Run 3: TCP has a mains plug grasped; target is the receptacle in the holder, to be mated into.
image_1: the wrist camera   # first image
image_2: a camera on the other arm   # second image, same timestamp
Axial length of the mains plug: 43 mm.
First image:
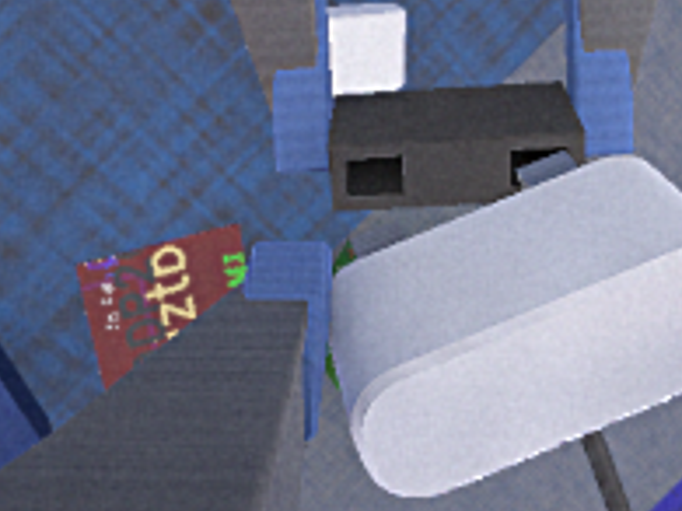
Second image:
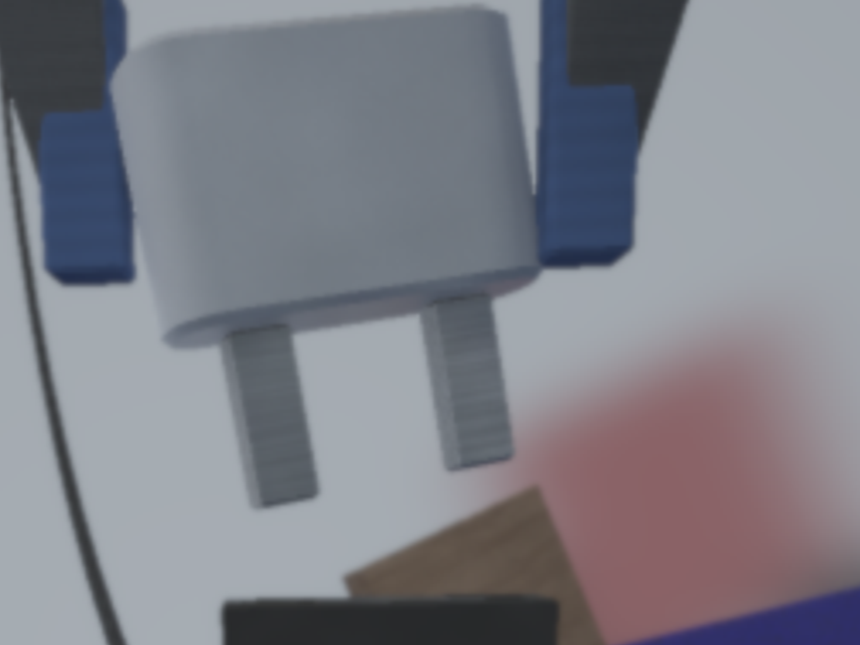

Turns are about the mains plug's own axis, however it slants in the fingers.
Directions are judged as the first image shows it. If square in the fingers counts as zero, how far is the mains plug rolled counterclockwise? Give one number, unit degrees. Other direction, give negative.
+21
